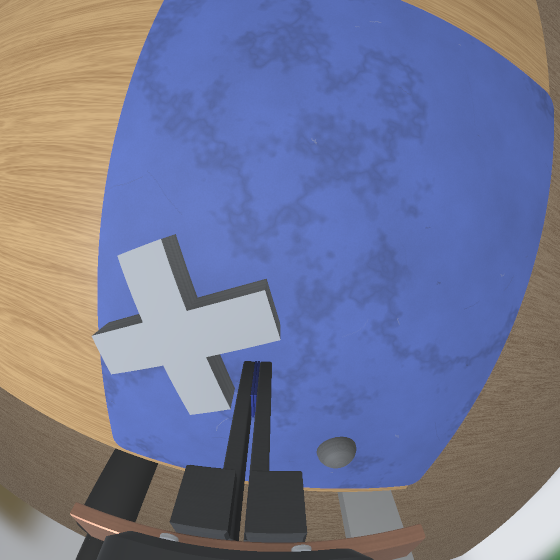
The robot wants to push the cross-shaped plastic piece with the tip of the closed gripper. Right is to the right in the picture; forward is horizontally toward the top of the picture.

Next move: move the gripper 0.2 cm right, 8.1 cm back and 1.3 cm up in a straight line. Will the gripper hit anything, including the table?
No
